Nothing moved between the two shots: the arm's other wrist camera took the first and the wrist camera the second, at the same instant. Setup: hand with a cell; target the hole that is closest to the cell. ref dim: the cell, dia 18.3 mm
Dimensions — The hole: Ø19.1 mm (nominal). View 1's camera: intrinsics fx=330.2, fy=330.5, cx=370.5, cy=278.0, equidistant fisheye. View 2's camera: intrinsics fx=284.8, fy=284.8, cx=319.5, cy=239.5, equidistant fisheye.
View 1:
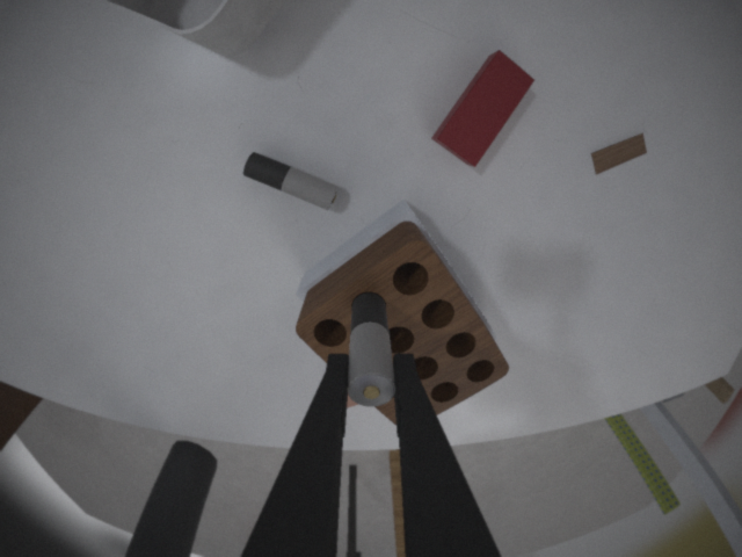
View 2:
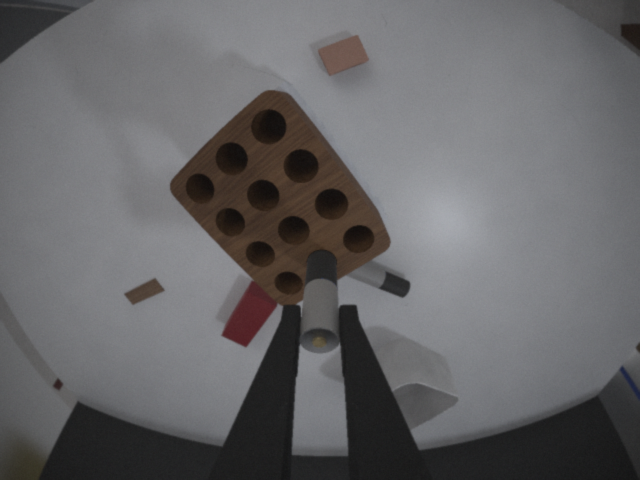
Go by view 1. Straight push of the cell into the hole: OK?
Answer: Yes. It's lined up and straight, so push it straight in.
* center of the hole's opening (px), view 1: (368, 307)
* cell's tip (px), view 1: (368, 307)
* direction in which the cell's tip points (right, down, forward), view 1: [-0.02, -0.41, 0.91]
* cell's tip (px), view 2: (321, 262)
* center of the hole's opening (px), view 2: (321, 262)
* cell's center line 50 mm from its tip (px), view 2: (320, 318)
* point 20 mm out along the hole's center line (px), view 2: (321, 281)
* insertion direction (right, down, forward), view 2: [0.02, -0.47, 0.88]
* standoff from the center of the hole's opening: 0.2 mm
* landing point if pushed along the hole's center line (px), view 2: (321, 262)
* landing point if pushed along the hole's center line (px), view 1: (368, 307)
